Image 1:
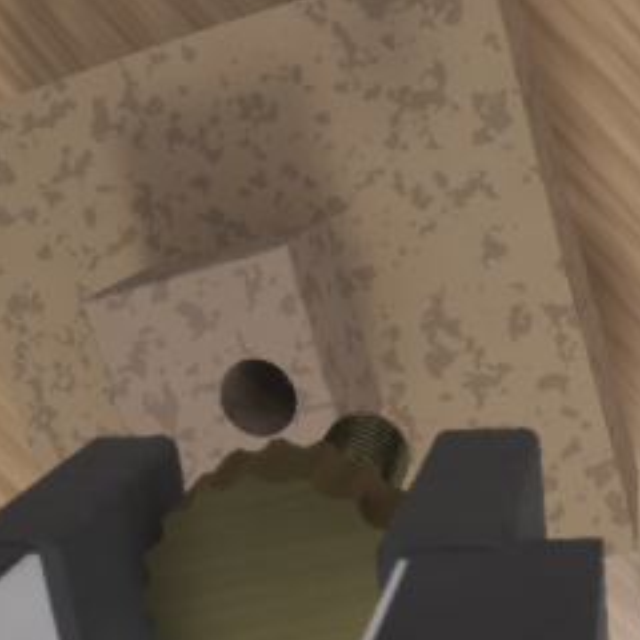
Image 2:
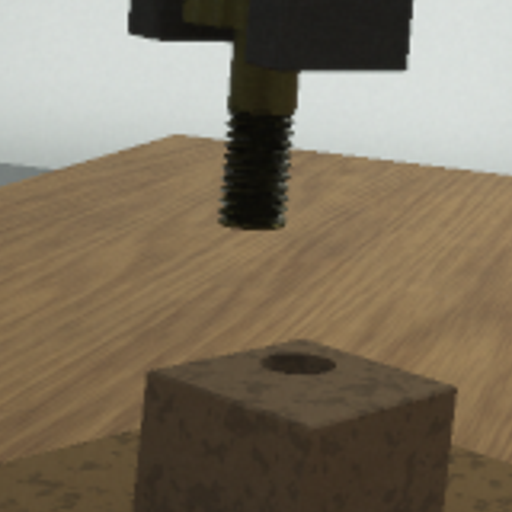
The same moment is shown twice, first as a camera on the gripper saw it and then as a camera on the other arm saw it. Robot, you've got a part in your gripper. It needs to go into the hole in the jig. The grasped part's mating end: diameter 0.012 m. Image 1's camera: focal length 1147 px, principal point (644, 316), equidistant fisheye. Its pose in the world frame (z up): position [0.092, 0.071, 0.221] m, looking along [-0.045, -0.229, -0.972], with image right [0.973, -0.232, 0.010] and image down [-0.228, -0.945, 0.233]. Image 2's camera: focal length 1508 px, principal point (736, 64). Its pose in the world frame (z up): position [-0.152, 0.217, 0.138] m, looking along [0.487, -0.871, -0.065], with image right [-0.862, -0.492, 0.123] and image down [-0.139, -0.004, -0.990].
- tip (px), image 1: (367, 452)
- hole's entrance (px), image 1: (257, 398)
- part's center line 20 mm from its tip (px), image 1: (335, 512)
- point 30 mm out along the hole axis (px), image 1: (186, 469)
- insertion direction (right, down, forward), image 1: [-0.01, -0.23, 0.97]
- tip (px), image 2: (251, 224)
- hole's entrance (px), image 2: (298, 363)
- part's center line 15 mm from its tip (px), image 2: (259, 140)
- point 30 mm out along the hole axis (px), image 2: (317, 185)
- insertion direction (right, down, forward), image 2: [-0.12, 0.99, 0.07]
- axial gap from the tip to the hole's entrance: 0.0189 m
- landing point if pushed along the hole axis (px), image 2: (240, 330)
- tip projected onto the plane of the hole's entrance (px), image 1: (395, 408)
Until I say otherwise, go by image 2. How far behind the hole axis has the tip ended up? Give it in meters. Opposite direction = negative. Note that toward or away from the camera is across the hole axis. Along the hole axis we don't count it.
0.0188
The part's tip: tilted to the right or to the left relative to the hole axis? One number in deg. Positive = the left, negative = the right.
-1
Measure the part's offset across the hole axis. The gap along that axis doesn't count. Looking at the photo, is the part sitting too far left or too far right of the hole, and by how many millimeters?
Too far left, 9.9 mm
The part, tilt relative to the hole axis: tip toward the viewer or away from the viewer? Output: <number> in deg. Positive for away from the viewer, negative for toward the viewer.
-2
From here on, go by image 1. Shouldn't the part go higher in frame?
Yes
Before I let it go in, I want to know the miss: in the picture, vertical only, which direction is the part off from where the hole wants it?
Down
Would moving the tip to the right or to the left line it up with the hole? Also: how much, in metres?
0.0212 m left
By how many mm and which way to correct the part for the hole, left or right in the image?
21.2 mm left
